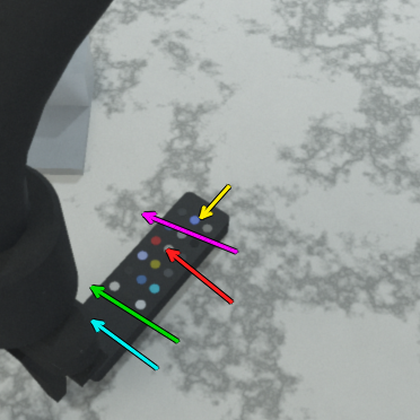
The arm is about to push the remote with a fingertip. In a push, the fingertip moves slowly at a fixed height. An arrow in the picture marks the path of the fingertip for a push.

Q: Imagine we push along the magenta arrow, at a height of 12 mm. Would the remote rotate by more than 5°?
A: Yes
